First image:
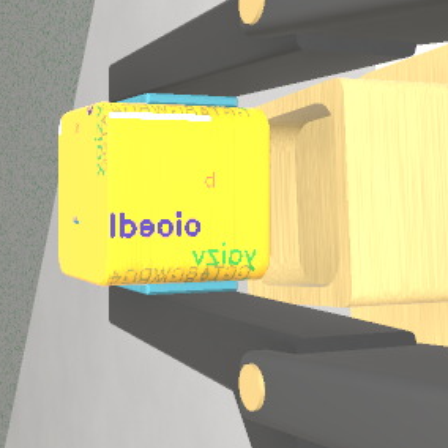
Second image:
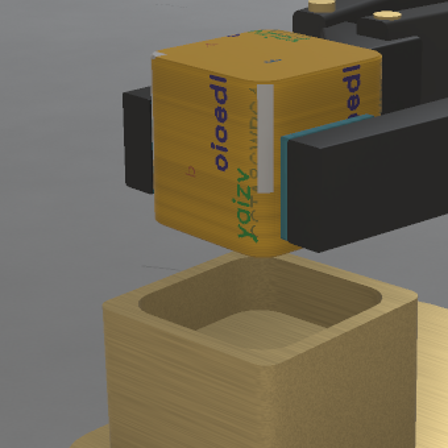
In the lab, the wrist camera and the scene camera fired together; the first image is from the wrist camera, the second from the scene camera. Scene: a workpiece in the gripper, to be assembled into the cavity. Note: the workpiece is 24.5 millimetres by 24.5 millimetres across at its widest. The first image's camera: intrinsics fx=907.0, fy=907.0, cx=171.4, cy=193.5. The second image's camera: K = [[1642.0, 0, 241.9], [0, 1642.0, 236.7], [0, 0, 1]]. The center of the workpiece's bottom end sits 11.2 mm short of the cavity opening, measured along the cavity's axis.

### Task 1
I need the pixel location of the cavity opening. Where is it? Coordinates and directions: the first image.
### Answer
[291, 198]
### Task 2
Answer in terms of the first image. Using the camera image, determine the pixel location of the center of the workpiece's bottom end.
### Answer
[232, 194]
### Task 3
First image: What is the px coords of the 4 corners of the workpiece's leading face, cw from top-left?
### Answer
[199, 119], [271, 105], [271, 282], [199, 268]
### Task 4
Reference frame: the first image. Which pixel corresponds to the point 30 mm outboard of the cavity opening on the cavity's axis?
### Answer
[109, 199]
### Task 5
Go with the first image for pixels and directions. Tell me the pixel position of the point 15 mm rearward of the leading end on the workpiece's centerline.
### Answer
[139, 194]
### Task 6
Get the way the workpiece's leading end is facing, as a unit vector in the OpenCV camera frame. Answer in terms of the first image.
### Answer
[0.92, 0.00, 0.38]
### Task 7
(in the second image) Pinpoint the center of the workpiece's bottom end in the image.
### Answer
[266, 220]
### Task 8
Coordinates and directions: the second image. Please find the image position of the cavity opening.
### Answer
[260, 299]
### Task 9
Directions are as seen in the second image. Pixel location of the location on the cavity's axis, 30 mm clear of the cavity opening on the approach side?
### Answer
[256, 94]
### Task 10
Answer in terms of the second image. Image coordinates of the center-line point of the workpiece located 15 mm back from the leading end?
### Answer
[266, 117]
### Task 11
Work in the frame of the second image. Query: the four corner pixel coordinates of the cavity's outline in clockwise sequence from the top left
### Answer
[122, 304], [255, 251], [397, 295], [266, 356]
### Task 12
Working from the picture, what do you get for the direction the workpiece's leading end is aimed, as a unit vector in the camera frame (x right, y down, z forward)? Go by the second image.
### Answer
[0.01, 0.94, 0.33]
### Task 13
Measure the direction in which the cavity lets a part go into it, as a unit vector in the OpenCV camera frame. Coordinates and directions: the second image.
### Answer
[0.02, 0.94, 0.34]
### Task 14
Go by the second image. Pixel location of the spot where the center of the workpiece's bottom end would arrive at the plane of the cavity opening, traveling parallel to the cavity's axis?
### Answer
[267, 294]
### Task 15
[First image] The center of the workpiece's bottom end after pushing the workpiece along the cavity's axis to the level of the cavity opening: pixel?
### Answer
[297, 194]
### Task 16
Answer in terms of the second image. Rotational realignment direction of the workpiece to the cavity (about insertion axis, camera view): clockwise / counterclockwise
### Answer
counterclockwise
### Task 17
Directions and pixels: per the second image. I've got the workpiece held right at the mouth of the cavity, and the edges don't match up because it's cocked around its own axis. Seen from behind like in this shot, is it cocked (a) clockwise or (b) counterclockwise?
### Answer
a
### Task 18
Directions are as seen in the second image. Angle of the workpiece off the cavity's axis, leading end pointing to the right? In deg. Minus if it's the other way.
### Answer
-1
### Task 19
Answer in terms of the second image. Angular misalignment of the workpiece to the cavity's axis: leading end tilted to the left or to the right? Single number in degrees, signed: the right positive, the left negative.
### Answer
-1
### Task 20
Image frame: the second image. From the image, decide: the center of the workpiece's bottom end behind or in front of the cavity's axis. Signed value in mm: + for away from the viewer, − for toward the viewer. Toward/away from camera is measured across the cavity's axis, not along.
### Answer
+2.0
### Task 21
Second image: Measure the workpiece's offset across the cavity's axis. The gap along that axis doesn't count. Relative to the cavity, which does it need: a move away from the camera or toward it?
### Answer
toward
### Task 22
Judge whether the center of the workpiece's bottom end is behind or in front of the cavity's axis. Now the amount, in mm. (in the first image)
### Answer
2.2 mm in front
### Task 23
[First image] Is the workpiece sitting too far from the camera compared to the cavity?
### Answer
No
